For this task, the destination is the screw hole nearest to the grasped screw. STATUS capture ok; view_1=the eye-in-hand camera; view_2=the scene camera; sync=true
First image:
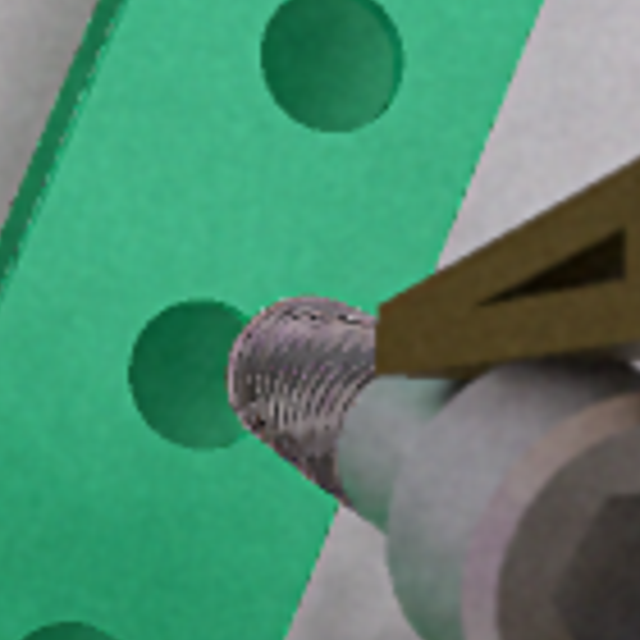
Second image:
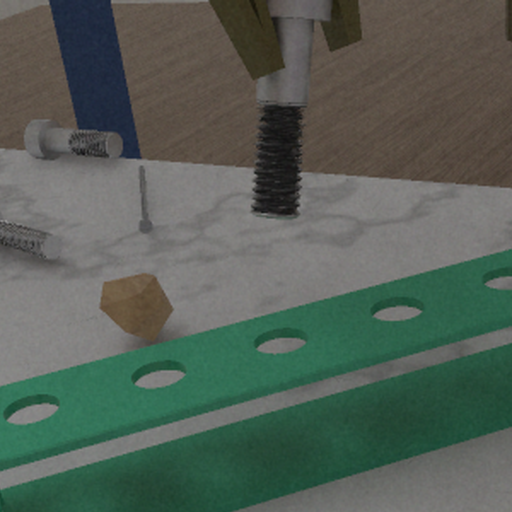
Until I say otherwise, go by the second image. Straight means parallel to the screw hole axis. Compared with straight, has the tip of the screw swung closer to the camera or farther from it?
closer
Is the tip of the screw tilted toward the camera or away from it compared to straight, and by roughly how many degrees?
Toward the camera, 12.1°
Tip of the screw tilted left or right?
Left
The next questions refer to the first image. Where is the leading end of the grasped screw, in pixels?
(300, 371)
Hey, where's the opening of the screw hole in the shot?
(202, 374)
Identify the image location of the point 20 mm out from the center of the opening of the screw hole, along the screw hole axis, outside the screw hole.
(279, 346)
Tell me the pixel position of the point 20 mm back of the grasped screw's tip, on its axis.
(424, 446)
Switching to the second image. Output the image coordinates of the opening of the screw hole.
(280, 340)
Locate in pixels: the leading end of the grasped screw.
(274, 215)
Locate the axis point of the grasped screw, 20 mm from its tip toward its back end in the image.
(282, 104)
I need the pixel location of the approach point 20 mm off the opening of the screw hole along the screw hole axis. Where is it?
(268, 249)
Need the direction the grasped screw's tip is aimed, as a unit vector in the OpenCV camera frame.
[-0.06, 0.91, 0.41]
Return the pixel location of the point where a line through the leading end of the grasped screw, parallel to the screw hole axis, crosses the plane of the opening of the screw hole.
(290, 337)
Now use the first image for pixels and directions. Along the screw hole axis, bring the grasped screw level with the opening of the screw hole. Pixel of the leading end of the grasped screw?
(196, 403)
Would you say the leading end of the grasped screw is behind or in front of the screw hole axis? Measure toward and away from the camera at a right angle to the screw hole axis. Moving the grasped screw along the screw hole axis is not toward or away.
in front
